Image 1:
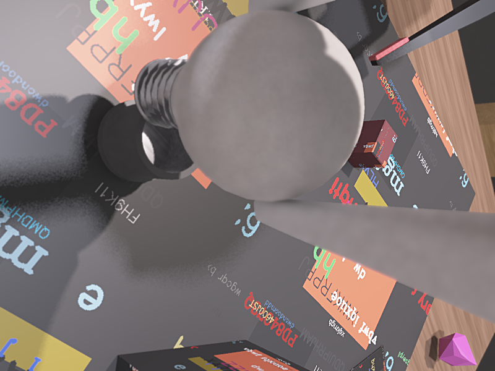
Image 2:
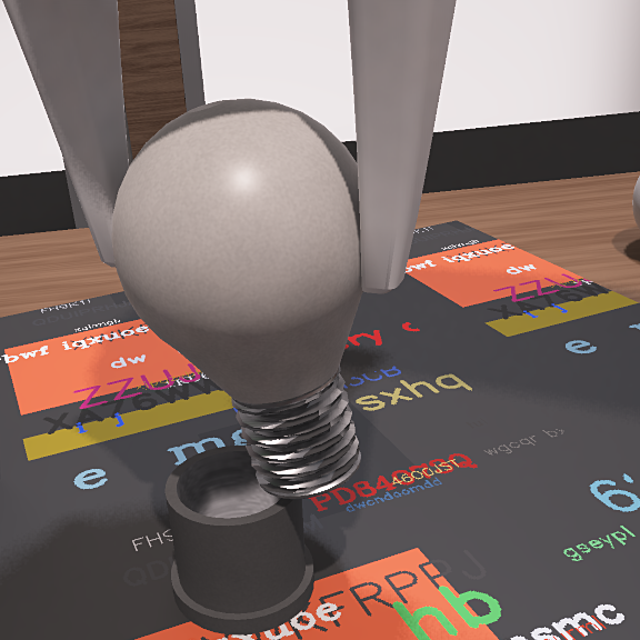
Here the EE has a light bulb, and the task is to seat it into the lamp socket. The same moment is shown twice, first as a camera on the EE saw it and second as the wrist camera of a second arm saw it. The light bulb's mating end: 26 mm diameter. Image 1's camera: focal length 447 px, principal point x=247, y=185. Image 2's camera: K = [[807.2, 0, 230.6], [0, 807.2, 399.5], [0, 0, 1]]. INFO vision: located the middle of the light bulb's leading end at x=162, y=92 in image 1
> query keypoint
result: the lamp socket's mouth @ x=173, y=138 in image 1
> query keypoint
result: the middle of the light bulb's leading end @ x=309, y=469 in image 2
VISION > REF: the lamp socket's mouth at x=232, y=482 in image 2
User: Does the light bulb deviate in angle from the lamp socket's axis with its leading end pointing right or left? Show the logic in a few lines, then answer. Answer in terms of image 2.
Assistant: Leading end at x=309, y=469
50 mm back along its center line: x=254, y=274
If it were straight, that would be at x=299, y=270
The difference has a component of 45.5 px left
At about 4.81 px/mm, that's 45.5 / 4.81 = 9.5 mm
Its rear end leans asin(9.5 / 50) = 11° that way, so its leading end points right
Final answer: Right
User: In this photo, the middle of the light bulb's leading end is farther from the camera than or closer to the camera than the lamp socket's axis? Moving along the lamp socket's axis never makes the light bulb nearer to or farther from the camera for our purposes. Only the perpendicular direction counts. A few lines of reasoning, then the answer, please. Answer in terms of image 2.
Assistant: Image 2: leading end at x=309, y=469, lamp socket at x=232, y=482
Image 1: leading end at x=162, y=92, lamp socket at x=173, y=138
Let g be the gap along the axis, d the offset away from image 2's camera, and s the offset to the right in image 2
s ≈ 18.7 mm
In image 2 it looks 1.1 mm out along the axis: 0.81 g + 0.58 d - 0.03 s = 1.1
In image 1 it looks -2.8 mm out along the axis: 0.52 g - 0.78 d - 0.35 s = -2.8
Solving: g = 3.7 mm, d = -2.3 mm
Final answer: Closer
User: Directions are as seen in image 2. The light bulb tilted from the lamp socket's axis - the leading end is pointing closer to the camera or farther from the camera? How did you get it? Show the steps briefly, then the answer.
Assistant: If it were straight, the light bulb would be seen about 55° from end-on
It's seen about 58° from end-on
Its rear end leans 58 - 55 = 3° farther from the camera, so its leading end points closer to the camera
Final answer: Closer
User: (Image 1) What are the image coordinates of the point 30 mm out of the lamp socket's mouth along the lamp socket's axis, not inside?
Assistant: x=218, y=135
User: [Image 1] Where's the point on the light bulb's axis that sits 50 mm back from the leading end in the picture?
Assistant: x=250, y=106
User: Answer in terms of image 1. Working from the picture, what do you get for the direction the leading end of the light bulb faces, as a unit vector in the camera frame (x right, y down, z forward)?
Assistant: [-0.67, -0.23, 0.70]
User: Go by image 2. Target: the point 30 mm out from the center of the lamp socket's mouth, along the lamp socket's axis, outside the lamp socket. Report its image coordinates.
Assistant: x=220, y=373
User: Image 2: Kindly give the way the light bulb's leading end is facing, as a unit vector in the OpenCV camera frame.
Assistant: [0.28, 0.86, 0.43]
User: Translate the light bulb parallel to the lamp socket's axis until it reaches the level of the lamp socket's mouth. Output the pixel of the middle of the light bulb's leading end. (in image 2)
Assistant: x=310, y=482
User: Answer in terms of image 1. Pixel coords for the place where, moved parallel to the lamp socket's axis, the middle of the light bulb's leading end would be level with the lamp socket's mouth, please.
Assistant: x=157, y=93
